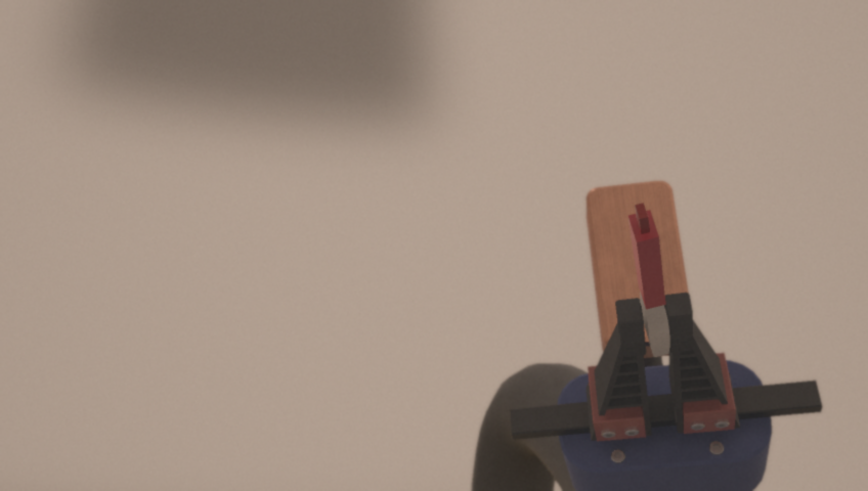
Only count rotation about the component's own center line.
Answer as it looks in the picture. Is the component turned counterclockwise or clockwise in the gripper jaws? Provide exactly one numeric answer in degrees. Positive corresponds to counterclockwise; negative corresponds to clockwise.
7.7
